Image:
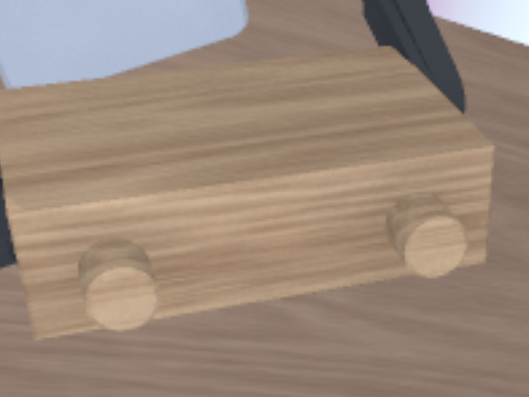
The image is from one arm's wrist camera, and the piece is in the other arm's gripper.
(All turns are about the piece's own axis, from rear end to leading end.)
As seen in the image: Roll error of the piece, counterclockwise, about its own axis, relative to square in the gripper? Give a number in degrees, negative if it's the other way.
-10
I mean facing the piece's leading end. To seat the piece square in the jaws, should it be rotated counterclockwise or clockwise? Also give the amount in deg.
10° counterclockwise
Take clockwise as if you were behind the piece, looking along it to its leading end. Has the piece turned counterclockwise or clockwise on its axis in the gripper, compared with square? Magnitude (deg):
10° counterclockwise
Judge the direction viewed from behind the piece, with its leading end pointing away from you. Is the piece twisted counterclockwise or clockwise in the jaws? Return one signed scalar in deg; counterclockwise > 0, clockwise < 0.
10
